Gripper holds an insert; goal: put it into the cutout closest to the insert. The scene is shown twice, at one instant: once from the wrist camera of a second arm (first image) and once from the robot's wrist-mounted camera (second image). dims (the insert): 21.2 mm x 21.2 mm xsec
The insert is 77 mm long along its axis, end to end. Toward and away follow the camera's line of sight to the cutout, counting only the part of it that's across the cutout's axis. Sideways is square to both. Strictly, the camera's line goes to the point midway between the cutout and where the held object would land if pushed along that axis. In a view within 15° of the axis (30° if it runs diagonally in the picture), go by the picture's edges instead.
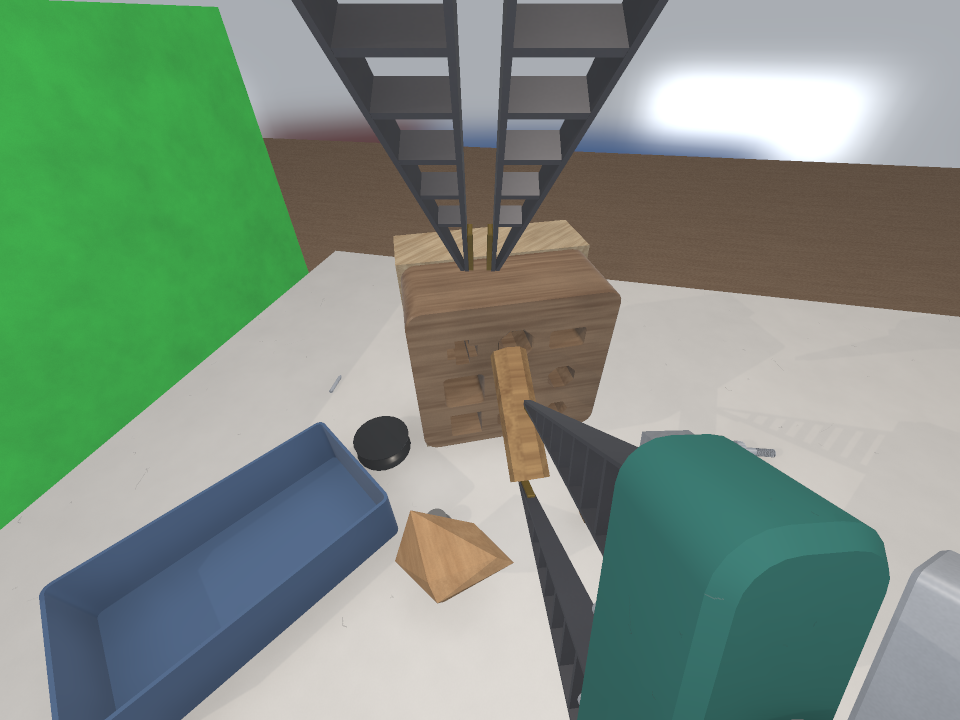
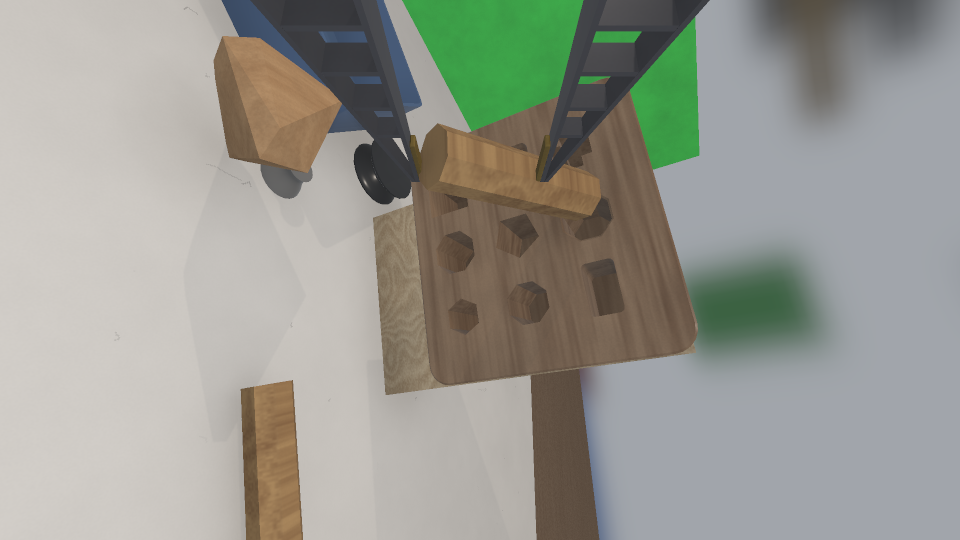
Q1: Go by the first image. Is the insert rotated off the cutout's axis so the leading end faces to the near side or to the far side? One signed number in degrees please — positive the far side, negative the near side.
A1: -30
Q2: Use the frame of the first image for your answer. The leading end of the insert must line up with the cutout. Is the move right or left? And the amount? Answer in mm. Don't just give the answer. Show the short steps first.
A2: Leading end at (508,352), cutout at (516,345)
Gap along the axis ≈ 6.9 mm
Pushed straight in, it lands at (505,346)
Its miss has a component of 10.1 px left
Scale that way ≈ 1.56 px/mm
Offset = 10.1 / 1.56 = 6.5 mm
So: 6.5 mm right
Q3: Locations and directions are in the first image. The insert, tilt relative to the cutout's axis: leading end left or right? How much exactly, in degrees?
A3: 12 deg right
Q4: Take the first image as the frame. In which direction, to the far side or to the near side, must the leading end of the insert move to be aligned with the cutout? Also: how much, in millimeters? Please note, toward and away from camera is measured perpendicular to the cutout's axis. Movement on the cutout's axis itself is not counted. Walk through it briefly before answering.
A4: The first image: leading end at (508,352), cutout at (516,345)
The second image: leading end at (581,196), cutout at (585,215)
Let g be the gap along the axis, d the offset away from the first image's camera, and s the offset to the right in the first image
s ≈ -6.5 mm
In the first image it looks 2.3 mm out along the axis: 0.67 g + 0.74 d + 0.01 s = 2.3
In the second image it looks 2.2 mm across the axis (right is positive): -0.99 d + 0.12 s = 2.2
Solving: g = 6.9 mm, d = -3.0 mm
So: 3.0 mm to the far side
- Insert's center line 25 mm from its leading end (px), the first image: (514,391)
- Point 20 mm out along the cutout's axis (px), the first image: (524,365)
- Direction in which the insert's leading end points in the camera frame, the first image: [-0.14, -0.95, 0.29]
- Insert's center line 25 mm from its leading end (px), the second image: (541,185)
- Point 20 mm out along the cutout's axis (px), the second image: (578,200)
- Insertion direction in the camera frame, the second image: [0.40, 0.19, 0.90]
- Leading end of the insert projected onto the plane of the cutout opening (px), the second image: (583,201)
